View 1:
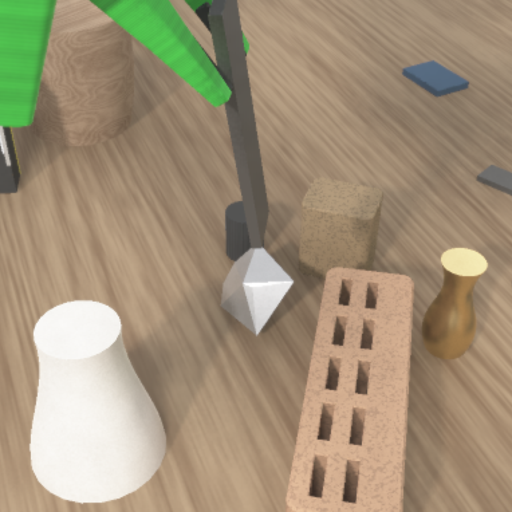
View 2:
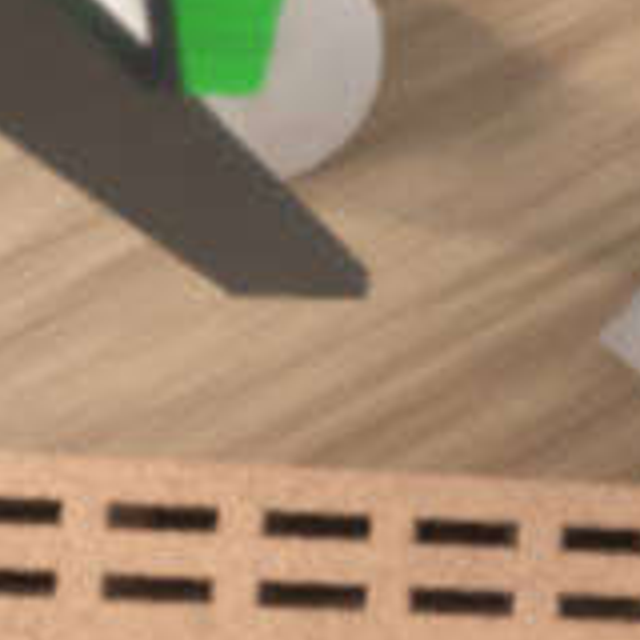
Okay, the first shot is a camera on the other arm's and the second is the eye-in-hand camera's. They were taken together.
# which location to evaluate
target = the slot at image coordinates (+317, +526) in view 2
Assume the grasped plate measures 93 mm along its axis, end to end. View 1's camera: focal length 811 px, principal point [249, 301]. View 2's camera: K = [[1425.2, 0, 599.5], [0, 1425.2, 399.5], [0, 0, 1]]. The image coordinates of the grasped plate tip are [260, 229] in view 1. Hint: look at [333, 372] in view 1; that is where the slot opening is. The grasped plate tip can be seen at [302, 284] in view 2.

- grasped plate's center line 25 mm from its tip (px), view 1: [251, 179]
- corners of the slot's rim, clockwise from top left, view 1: [330, 355], [341, 357], [336, 389], [325, 388]
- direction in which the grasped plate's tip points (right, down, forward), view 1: [0.12, 0.59, 0.80]
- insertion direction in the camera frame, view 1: [-0.01, 0.75, 0.66]
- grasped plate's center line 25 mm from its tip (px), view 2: [230, 225]
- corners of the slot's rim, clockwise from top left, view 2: [263, 509], [372, 515], [370, 542], [261, 537]
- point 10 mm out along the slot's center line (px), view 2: [312, 526]
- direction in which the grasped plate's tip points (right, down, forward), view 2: [0.11, 0.18, 0.98]
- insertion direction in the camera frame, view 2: [-0.12, 0.08, 0.99]
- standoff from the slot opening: 65.4 mm
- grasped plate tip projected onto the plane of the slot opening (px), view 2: [334, 346]
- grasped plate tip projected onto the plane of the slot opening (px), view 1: [258, 360]
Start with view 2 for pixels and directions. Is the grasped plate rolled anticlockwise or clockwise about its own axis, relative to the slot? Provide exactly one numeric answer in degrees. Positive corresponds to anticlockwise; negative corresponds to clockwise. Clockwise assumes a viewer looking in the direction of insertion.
1
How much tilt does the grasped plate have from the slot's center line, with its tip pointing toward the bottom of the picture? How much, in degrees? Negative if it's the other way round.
6
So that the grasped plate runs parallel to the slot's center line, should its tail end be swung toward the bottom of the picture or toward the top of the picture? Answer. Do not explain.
down
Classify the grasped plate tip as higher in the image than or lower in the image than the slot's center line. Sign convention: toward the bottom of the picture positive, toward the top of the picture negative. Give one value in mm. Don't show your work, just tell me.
-30.6
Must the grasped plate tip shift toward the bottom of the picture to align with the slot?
yes
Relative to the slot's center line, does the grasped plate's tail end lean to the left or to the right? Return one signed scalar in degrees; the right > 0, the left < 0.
-13
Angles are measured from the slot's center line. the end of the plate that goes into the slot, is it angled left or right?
right
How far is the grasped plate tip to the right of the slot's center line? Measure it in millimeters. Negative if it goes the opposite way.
2.4
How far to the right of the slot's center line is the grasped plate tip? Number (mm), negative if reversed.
2.4
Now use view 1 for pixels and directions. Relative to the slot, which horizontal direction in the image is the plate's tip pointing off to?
Right
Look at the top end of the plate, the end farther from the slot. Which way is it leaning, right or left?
Left
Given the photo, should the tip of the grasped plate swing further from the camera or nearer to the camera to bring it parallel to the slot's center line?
nearer
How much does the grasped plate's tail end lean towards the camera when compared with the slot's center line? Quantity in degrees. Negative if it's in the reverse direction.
13
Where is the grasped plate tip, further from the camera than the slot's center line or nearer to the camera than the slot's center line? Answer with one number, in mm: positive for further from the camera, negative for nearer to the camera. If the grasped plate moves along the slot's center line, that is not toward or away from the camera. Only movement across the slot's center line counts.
3.7
